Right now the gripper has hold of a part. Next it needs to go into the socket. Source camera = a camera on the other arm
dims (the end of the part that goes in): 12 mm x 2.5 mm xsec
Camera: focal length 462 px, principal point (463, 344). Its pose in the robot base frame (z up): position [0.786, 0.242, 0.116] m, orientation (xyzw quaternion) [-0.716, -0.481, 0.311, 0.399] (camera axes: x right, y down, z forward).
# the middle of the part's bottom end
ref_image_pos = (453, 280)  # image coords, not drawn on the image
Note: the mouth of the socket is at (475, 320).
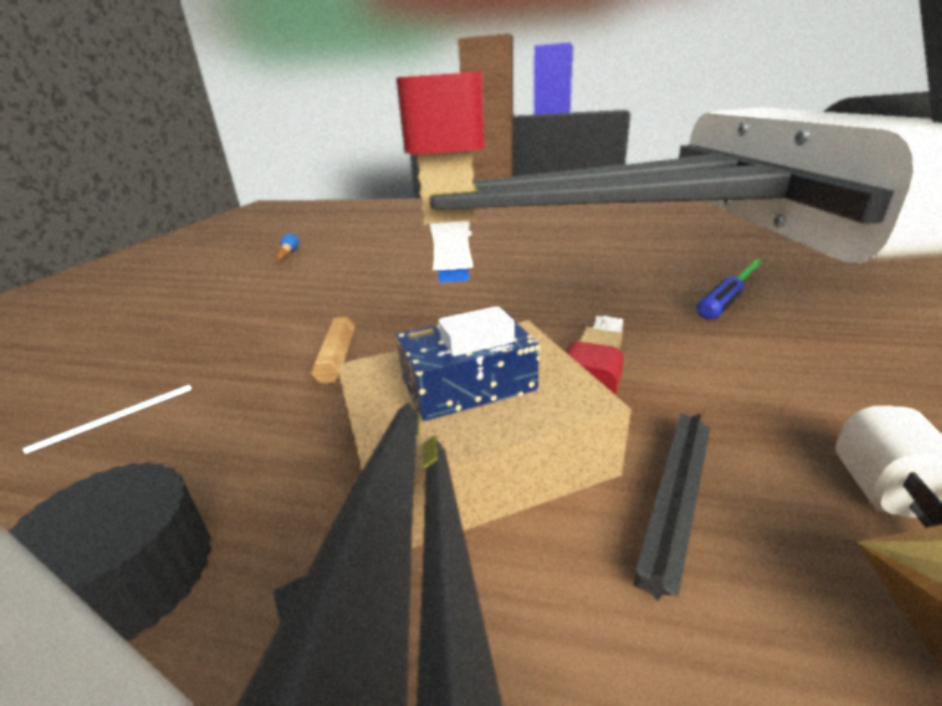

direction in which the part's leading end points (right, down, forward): [0.06, 0.87, 0.49]
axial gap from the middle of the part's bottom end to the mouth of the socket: 6.9 mm
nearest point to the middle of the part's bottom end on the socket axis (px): (474, 303)
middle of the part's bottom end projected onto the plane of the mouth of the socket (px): (455, 296)
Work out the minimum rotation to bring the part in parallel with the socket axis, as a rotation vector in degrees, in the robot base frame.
[0, 0, 0]
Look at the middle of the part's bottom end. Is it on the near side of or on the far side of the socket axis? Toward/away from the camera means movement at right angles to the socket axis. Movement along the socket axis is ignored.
far side
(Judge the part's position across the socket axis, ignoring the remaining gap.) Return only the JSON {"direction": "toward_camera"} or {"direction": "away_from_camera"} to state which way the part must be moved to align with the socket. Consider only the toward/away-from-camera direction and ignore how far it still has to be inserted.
{"direction": "toward_camera"}
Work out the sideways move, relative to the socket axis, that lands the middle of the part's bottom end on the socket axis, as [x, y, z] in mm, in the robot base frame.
[25.3, -0.7, 0.0]
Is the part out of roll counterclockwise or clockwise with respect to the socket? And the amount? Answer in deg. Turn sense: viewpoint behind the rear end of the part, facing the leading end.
clockwise, 18.2 degrees
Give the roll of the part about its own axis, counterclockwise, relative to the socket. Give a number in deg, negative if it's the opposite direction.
-18.2
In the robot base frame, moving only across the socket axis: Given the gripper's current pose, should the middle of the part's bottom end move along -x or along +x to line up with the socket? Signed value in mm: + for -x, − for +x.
-25.3
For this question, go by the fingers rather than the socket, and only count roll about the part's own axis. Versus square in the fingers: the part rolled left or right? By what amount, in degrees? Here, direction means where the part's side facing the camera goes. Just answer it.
0.0 degrees
